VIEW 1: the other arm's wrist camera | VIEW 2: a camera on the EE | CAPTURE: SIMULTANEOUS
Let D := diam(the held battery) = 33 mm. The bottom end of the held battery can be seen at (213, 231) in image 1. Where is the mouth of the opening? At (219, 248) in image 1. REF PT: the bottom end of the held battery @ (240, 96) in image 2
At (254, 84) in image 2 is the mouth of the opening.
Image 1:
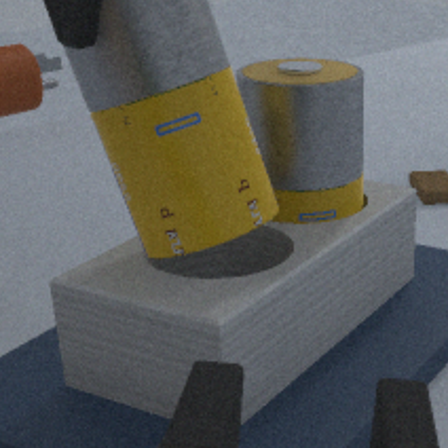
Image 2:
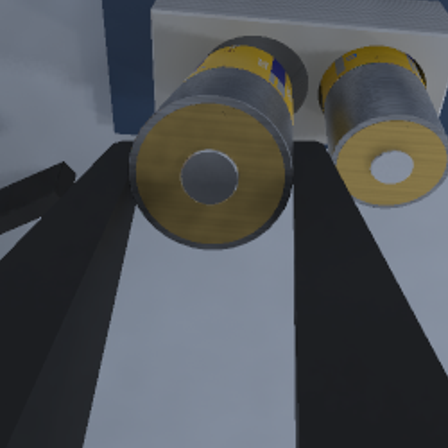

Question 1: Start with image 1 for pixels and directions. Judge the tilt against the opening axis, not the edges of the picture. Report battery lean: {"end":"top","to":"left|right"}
{"end":"top","to":"left"}

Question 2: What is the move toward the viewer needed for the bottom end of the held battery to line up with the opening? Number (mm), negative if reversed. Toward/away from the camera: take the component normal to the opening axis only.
-3.7

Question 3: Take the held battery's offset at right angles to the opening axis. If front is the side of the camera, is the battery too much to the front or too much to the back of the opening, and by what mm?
Too much to the front, 3.7 mm.

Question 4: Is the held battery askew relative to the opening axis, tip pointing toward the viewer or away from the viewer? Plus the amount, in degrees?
Toward, 10°

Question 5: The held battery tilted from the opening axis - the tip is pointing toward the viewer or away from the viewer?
Toward
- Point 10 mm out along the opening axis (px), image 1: (217, 209)
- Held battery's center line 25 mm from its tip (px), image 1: (175, 129)
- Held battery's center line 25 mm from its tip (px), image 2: (231, 120)
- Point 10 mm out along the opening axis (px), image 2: (252, 101)
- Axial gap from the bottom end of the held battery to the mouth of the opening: 5.7 mm
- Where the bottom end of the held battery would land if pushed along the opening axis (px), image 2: (242, 86)
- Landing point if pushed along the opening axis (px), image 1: (214, 254)

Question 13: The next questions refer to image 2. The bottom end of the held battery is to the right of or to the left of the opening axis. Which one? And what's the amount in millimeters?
Left, 3.7 mm

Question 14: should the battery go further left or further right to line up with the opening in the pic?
further right
